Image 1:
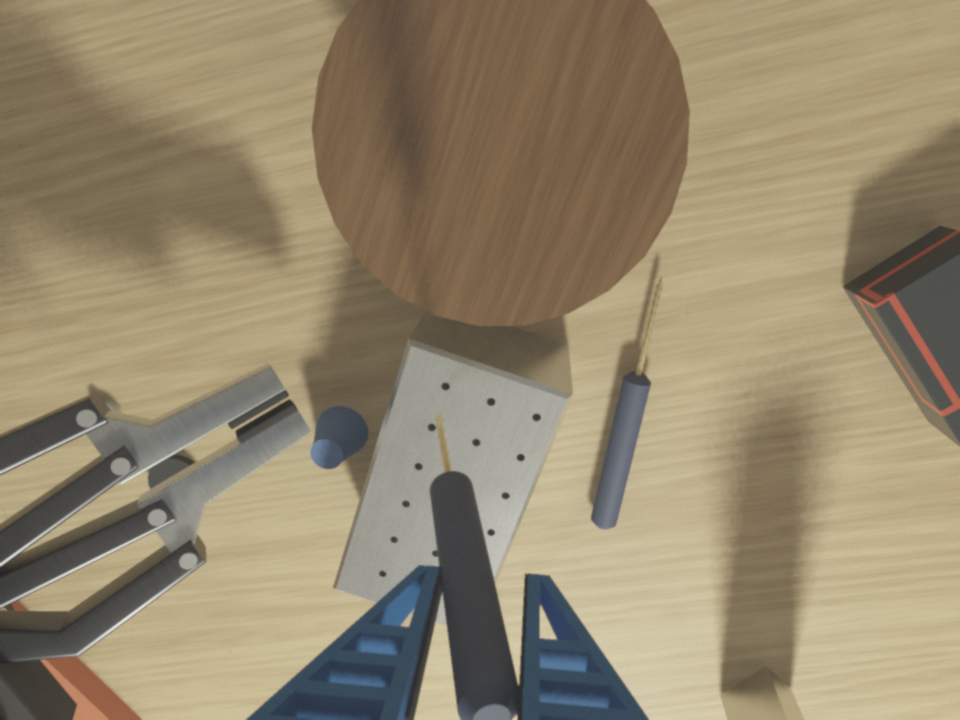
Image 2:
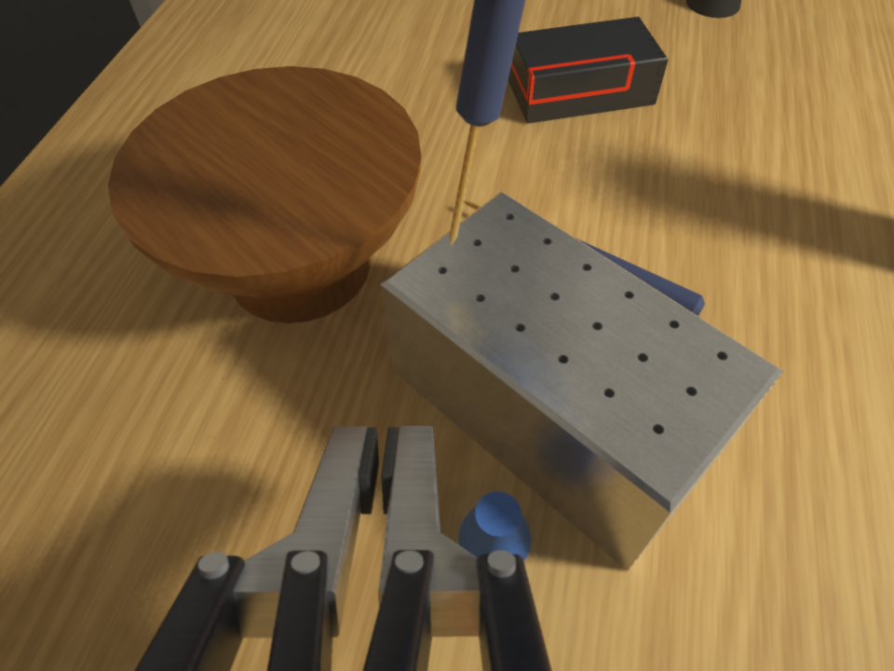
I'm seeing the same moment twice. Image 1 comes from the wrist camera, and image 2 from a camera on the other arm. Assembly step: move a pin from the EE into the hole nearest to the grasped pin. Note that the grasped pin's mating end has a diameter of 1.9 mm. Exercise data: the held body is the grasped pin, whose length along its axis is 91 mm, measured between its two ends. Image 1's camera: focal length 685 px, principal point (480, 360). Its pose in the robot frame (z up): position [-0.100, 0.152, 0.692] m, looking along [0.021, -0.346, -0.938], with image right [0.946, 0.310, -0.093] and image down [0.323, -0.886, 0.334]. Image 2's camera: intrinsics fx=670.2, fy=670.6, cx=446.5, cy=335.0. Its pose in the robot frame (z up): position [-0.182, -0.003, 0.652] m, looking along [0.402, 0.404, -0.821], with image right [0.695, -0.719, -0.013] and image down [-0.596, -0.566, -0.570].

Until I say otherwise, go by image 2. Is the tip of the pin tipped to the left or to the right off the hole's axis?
Left
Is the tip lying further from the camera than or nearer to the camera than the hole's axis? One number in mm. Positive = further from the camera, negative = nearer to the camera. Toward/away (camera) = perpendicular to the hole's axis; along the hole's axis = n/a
-1.7
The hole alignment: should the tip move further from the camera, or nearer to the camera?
Further
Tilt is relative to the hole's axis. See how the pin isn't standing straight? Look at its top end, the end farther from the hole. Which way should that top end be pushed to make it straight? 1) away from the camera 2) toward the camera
2
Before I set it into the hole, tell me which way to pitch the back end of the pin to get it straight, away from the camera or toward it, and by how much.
Toward the camera by 10°
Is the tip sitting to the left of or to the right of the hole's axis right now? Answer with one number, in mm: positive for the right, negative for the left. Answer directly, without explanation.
+2.3
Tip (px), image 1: (437, 412)
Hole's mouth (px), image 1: (445, 386)
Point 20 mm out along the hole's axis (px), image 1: (434, 416)
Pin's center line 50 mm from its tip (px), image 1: (459, 533)
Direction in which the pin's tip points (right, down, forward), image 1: [-0.14, -0.40, 0.91]
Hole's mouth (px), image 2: (442, 270)
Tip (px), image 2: (451, 245)
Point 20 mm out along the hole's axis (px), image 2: (441, 215)
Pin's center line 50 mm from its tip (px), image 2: (492, 39)
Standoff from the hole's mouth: 11.3 mm
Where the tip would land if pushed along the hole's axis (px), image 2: (451, 275)
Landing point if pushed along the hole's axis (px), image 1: (443, 395)
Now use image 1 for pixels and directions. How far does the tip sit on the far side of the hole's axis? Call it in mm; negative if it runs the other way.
+2.8
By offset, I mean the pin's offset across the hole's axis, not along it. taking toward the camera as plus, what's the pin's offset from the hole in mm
-2.8 mm
